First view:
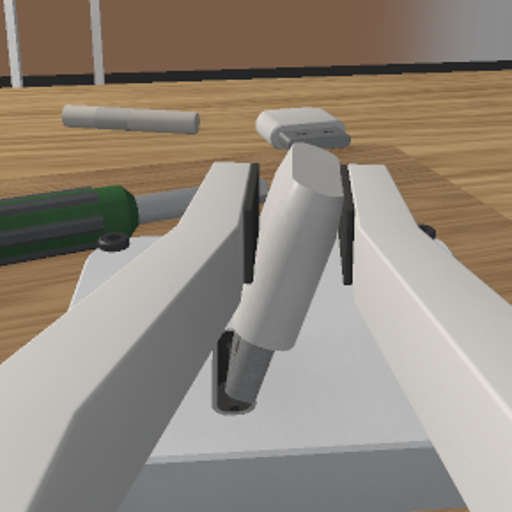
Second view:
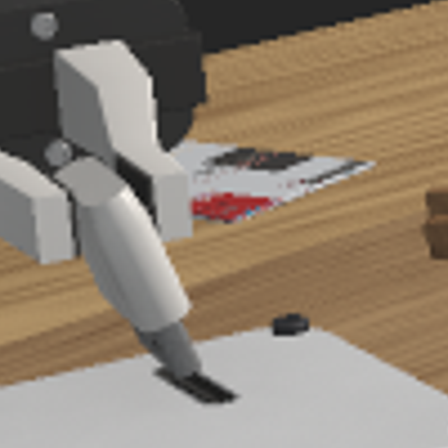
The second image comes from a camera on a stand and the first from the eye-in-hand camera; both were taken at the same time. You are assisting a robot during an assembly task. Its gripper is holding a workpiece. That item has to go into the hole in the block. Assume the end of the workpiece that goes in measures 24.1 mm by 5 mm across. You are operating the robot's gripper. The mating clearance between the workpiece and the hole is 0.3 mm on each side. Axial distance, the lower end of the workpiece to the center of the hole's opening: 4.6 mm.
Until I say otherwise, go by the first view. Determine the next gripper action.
Tilt the workpiece's upper end 19° left, pivoting on its lower end. Twist it 6° counterclockwise, as seen from its upper end. Shift the workpiece 1.9 mm left and 5.0 mm farther from the camera. Then guide it straight in.
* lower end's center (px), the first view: (244, 360)
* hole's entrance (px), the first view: (233, 368)
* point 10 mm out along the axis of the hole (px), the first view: (232, 316)
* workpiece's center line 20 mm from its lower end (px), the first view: (284, 253)
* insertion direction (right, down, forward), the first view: [-0.02, 0.95, 0.31]
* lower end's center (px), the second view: (170, 354)
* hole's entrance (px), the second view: (195, 384)
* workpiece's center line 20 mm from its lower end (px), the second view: (124, 256)
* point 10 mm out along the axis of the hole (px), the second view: (189, 329)
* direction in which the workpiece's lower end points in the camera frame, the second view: [0.39, 0.83, 0.41]
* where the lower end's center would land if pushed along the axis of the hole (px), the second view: (173, 379)
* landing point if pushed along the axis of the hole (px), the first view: (244, 384)
